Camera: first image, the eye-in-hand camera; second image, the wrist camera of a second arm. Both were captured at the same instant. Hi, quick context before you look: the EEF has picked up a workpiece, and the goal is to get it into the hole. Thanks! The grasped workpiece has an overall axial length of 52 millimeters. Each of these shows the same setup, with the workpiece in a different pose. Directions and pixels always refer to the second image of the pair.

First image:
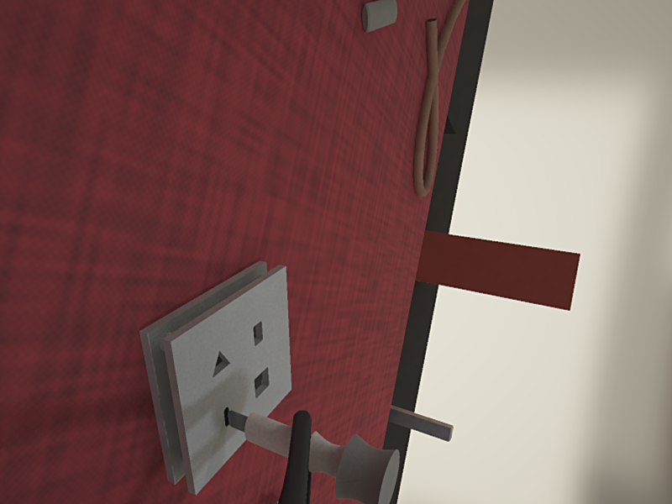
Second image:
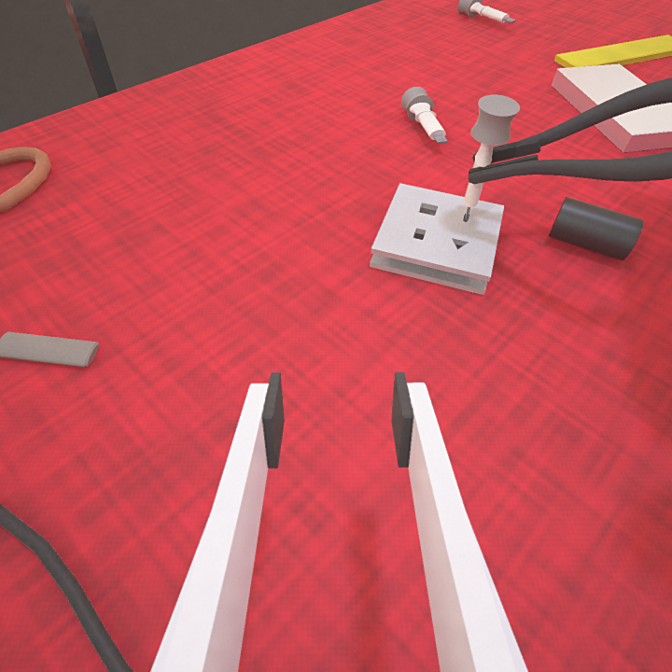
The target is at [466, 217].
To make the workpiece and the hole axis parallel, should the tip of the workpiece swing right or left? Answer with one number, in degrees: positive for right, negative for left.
0

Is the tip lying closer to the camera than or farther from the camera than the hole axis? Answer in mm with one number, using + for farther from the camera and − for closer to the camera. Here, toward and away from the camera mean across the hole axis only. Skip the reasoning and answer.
0

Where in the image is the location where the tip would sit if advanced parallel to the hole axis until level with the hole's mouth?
[466, 217]

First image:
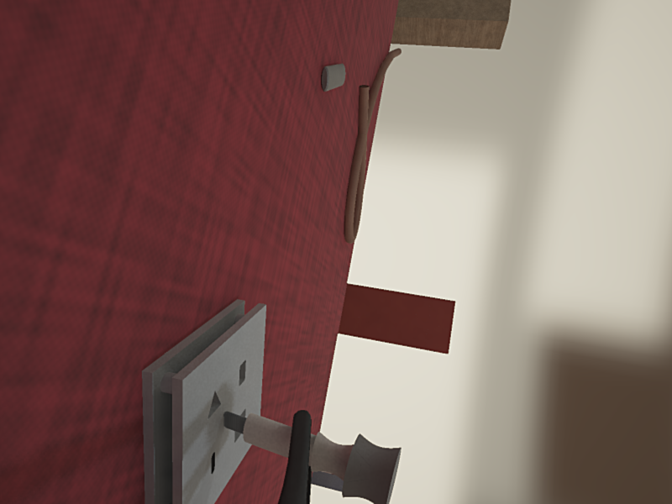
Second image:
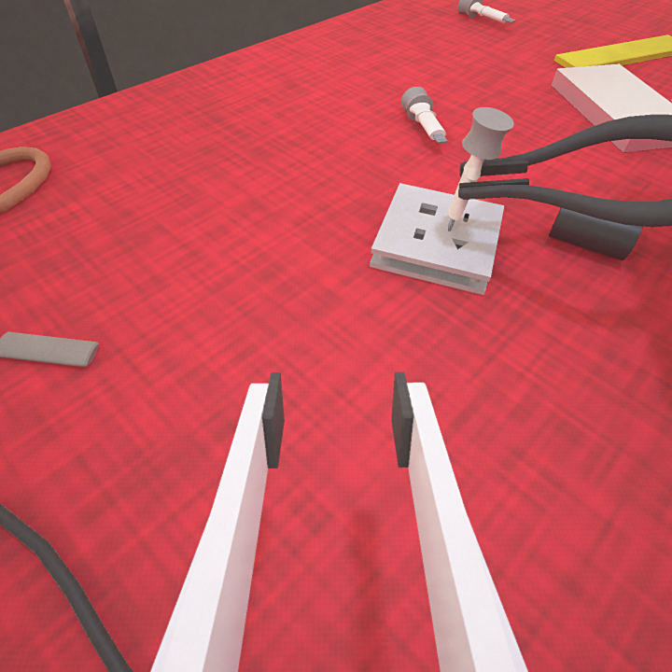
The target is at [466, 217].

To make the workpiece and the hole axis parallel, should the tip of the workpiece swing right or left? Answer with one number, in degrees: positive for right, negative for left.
6

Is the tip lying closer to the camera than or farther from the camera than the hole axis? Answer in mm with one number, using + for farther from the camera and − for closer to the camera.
-11

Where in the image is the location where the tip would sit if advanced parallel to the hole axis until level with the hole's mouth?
[449, 228]
